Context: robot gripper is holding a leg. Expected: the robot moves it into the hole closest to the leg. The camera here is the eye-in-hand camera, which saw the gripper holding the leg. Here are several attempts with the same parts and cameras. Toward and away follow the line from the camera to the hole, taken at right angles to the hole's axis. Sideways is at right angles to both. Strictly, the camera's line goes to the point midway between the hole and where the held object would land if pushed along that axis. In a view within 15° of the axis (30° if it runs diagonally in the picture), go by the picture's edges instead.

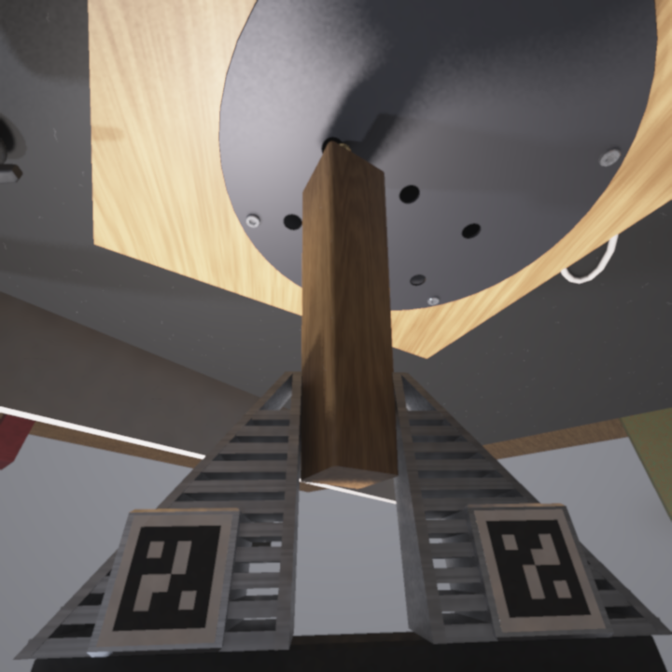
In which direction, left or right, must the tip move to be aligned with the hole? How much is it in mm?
left, 3.7 mm
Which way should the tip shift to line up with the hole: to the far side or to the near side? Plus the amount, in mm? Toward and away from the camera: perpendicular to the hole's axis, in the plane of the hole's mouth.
near side, 0.3 mm
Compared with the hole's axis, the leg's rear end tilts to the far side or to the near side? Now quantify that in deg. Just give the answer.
0 degrees
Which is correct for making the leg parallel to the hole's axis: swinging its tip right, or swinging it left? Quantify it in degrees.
0 degrees
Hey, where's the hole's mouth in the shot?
(332, 149)
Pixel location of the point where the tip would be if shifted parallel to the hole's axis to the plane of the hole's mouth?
(341, 149)

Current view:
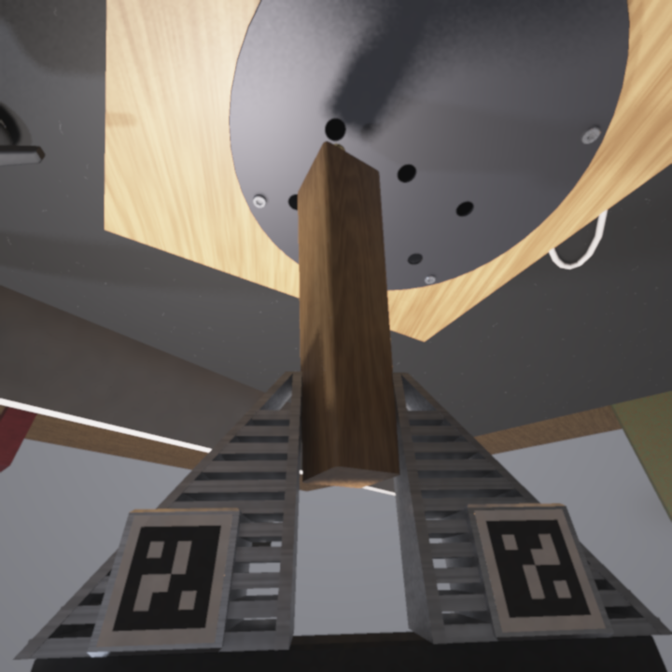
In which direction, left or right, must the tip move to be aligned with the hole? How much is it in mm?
0.0 mm
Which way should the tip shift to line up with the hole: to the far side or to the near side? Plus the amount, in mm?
0.0 mm
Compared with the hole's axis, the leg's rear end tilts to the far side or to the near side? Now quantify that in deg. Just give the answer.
0 degrees
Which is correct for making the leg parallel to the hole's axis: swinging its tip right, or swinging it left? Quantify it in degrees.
0 degrees
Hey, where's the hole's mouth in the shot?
(335, 129)
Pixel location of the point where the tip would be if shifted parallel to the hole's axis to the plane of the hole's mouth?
(335, 129)

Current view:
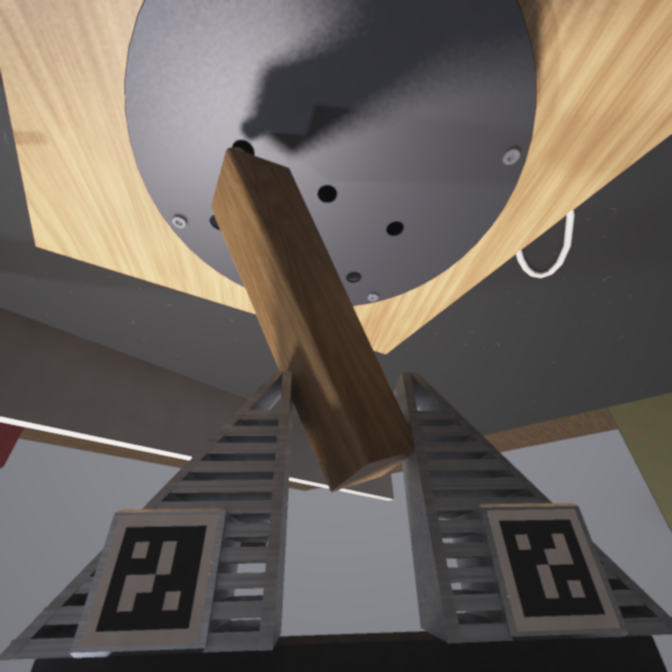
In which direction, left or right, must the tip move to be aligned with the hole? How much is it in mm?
right, 1.6 mm
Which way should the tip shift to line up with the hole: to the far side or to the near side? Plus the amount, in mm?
far side, 4.0 mm
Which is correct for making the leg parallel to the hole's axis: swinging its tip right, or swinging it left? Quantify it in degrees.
right, 19 degrees
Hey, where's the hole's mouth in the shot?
(243, 151)
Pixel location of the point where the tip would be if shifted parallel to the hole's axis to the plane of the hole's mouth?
(242, 140)

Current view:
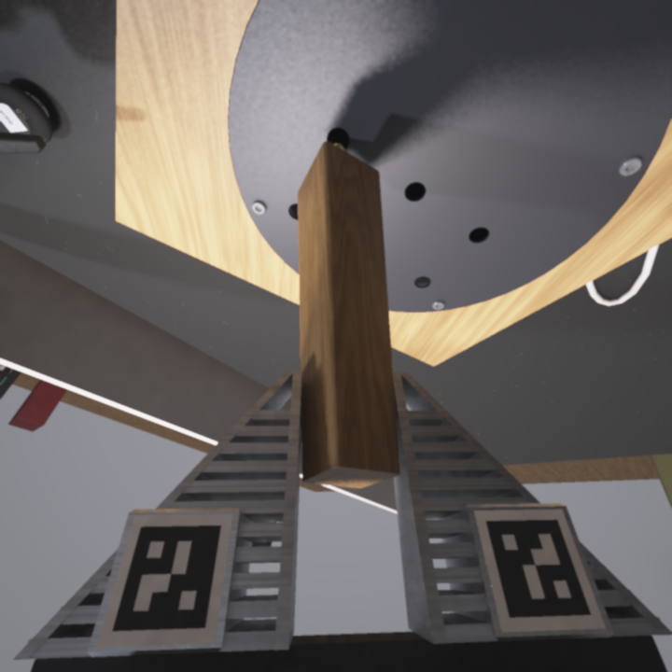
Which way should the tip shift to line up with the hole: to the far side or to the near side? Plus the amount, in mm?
near side, 2.3 mm
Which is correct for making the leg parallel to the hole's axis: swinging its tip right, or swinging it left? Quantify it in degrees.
right, 8 degrees
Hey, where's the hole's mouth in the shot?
(338, 140)
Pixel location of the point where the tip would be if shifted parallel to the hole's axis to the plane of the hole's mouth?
(338, 146)

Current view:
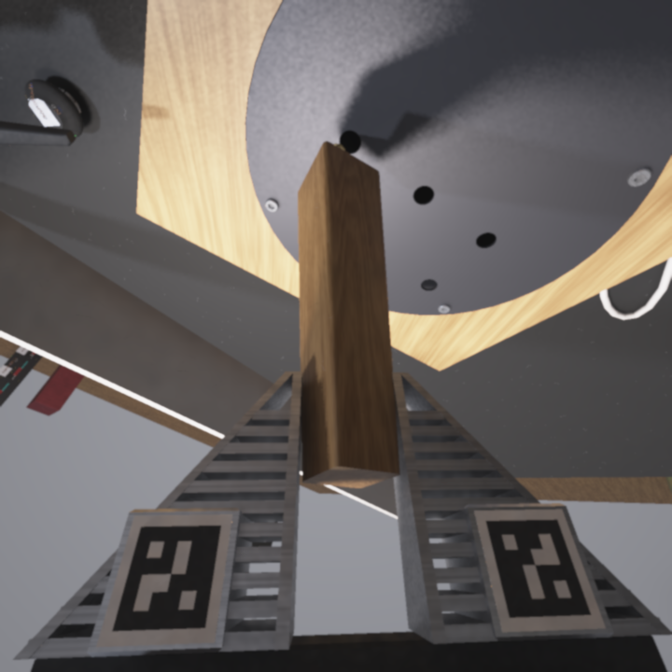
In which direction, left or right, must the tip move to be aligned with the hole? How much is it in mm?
right, 3.7 mm
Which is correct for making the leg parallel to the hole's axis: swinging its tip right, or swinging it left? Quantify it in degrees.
right, 12 degrees
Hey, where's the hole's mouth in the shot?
(350, 142)
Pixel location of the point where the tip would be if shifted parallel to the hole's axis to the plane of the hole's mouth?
(341, 141)

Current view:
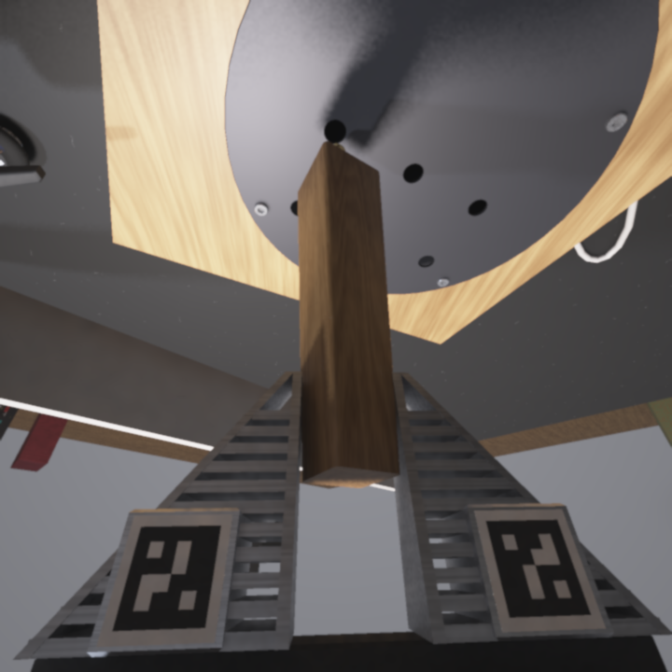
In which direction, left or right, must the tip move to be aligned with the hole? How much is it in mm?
left, 0.4 mm
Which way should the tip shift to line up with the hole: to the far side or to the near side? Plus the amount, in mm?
near side, 2.7 mm
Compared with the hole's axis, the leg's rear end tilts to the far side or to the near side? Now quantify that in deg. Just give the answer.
0 degrees
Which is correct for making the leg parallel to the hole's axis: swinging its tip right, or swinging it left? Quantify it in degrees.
right, 1 degree
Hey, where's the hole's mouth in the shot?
(335, 132)
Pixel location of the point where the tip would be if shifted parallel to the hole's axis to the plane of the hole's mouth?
(336, 138)

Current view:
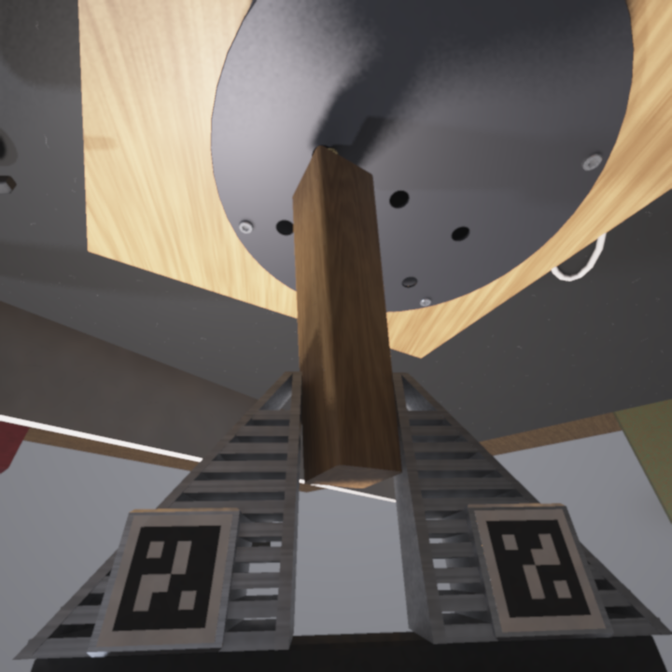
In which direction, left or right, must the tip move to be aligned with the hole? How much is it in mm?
left, 2.7 mm
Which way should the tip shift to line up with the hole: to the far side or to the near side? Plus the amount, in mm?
far side, 1.2 mm
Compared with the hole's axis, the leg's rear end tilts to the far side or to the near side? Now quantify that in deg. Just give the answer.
near side, 1 degree
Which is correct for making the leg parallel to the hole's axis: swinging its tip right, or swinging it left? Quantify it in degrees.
right, 1 degree
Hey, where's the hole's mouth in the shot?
(323, 156)
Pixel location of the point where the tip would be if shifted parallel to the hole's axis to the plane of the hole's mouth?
(329, 153)

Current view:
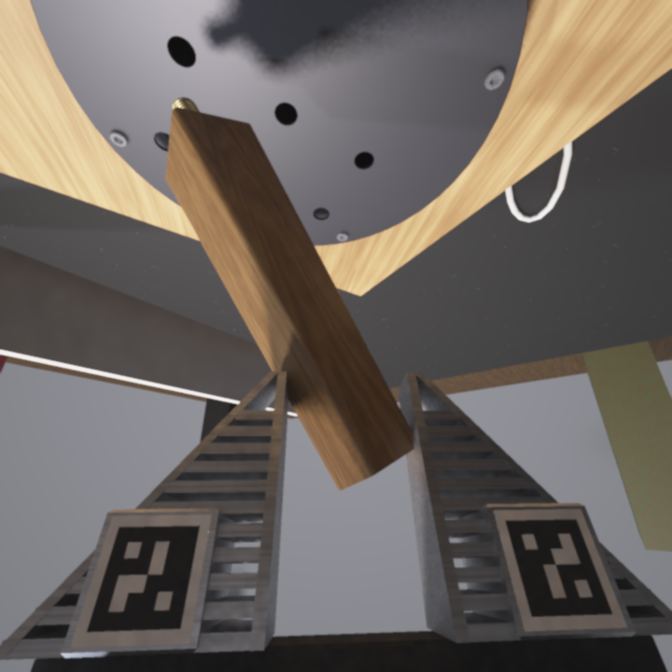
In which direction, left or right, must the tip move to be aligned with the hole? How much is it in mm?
left, 5.5 mm
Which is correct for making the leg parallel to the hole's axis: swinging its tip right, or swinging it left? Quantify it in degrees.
right, 23 degrees
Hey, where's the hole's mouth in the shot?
(181, 52)
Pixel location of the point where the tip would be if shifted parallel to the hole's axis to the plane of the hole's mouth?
(199, 59)
